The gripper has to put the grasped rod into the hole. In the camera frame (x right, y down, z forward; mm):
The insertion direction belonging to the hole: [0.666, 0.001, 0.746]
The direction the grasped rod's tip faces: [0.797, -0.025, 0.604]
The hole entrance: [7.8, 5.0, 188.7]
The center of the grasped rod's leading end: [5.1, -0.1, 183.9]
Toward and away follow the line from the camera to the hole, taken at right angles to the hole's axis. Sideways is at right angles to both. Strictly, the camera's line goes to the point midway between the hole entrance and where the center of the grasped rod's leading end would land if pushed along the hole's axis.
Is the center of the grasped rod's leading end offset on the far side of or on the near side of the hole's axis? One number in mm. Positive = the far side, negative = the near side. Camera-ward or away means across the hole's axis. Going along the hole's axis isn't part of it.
-1

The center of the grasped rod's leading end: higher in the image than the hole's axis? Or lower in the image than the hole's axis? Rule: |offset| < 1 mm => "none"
Higher

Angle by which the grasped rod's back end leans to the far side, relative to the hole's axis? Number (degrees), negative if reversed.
11

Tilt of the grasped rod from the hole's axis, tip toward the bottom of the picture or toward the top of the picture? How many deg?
Up, 1 degree
